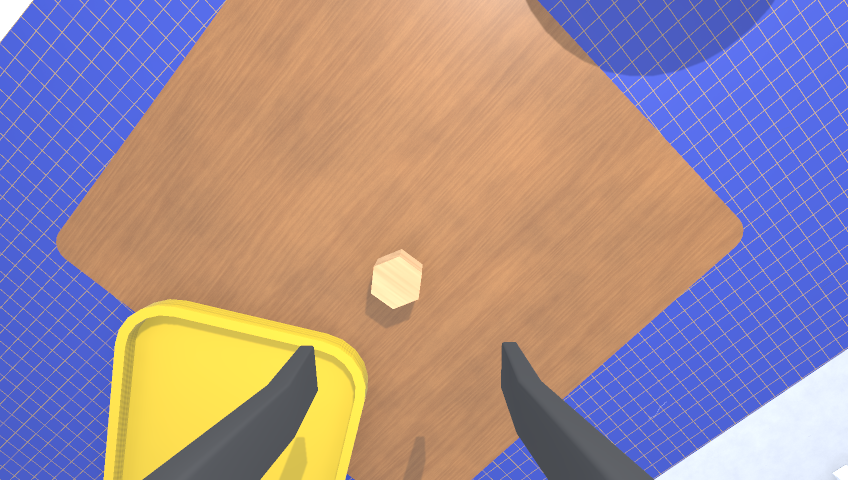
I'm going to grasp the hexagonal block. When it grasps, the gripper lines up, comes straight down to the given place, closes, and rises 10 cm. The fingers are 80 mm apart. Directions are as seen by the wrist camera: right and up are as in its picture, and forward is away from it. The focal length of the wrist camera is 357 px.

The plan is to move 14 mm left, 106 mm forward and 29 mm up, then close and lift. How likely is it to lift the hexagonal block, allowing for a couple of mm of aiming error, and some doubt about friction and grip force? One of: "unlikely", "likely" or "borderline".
likely
